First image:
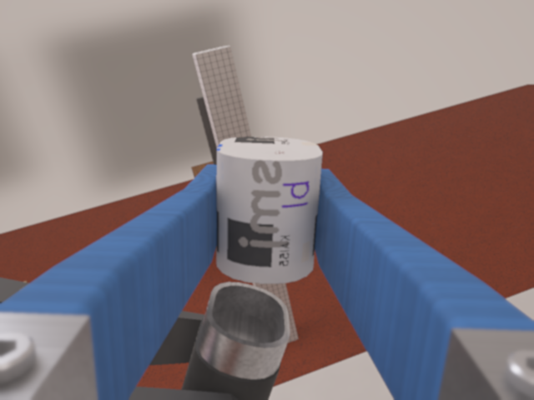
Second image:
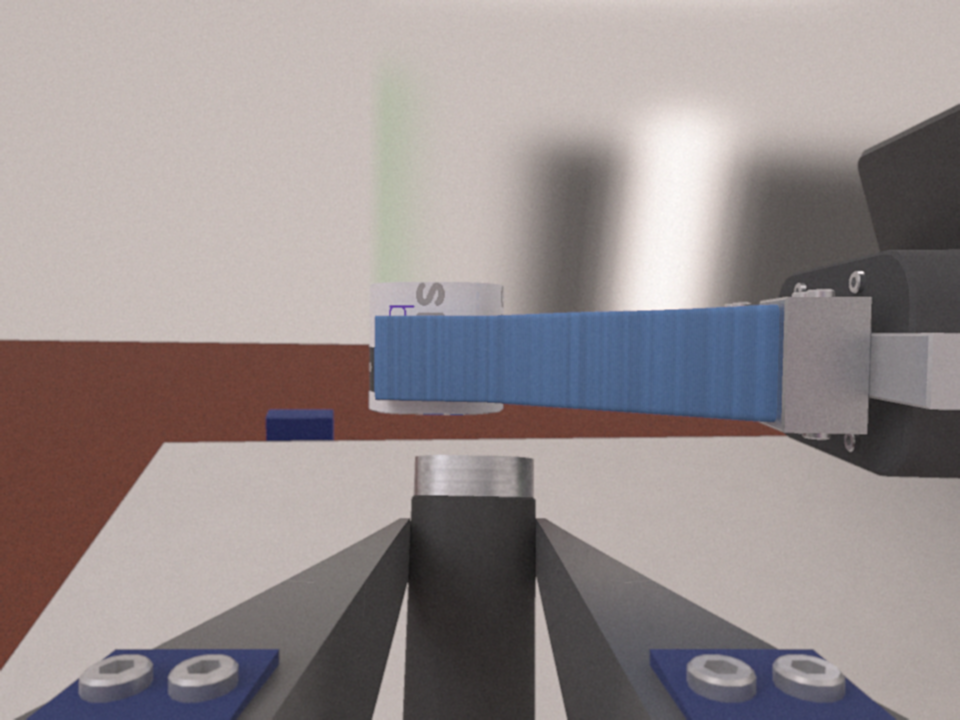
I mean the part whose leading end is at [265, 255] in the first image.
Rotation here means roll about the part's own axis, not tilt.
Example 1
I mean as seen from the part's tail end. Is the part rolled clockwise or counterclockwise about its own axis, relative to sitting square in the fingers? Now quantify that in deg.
0 deg
